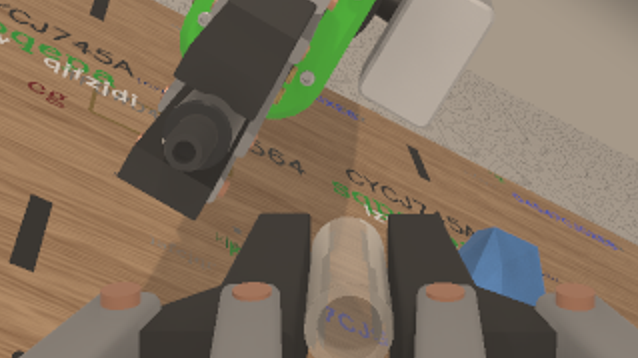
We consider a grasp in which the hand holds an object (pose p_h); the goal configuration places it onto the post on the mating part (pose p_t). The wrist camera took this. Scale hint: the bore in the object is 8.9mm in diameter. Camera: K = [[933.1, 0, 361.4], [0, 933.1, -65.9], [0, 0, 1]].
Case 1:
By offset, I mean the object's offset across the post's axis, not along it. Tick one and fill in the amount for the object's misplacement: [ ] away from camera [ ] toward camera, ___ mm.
Away from camera, 5.1 mm
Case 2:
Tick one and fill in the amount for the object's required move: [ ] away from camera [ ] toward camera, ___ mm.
Toward camera, 5.1 mm
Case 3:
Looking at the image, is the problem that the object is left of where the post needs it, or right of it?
It's right of it.
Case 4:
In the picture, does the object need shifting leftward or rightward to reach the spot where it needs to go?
It needs shifting leftward.
